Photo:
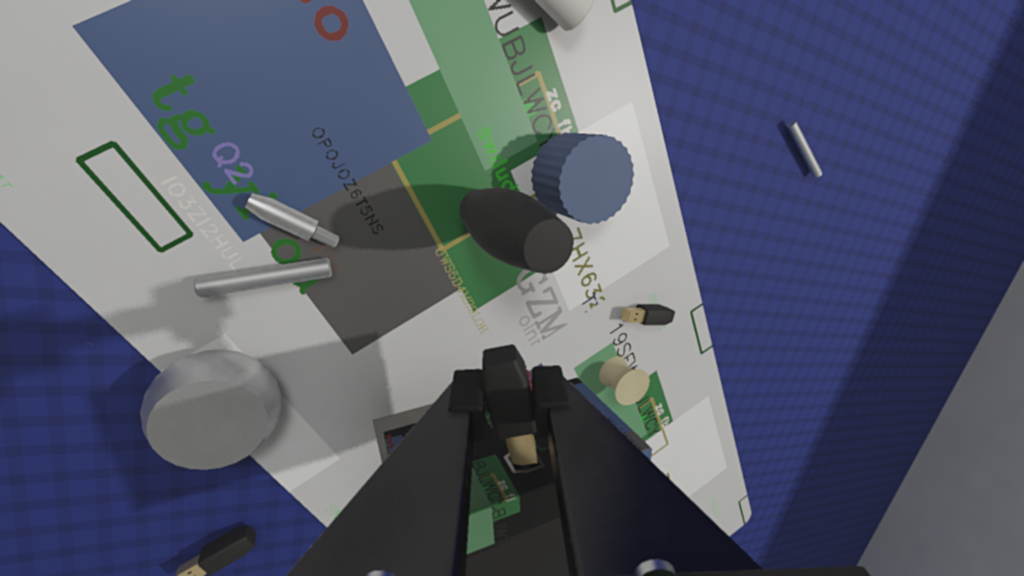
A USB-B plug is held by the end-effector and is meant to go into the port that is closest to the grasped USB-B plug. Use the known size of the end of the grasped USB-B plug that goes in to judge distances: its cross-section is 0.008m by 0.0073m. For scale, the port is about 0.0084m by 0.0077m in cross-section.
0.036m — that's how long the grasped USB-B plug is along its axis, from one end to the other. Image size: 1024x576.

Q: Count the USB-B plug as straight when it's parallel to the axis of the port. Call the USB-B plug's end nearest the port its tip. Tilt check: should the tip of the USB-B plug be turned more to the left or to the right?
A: left
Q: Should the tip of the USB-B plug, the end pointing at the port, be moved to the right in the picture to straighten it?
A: No
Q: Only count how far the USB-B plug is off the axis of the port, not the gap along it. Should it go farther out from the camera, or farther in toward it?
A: Farther out from the camera, 2.6 mm.
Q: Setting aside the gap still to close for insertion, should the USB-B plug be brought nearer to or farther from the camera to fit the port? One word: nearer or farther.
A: farther
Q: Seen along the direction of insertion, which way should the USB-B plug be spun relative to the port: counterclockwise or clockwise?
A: It should be spun counterclockwise.
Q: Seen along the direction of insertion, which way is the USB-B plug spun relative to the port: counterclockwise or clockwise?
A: It's spun clockwise.
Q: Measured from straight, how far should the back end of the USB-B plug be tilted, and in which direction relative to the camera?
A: 3.7°, away from the camera
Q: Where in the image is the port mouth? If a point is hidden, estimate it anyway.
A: (523, 459)
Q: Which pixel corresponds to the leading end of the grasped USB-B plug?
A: (523, 454)
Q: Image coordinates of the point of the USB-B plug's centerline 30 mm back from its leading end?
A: (503, 372)
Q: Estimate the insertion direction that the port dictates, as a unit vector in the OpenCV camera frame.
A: [0.05, 0.92, 0.38]
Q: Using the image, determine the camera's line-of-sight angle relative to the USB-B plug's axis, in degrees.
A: 44.8°
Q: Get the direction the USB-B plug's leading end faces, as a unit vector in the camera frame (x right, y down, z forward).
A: [0.21, 0.88, 0.43]
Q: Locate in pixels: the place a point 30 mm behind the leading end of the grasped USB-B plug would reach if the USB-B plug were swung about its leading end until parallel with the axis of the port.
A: (520, 366)
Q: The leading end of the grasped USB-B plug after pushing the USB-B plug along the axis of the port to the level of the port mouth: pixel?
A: (524, 466)
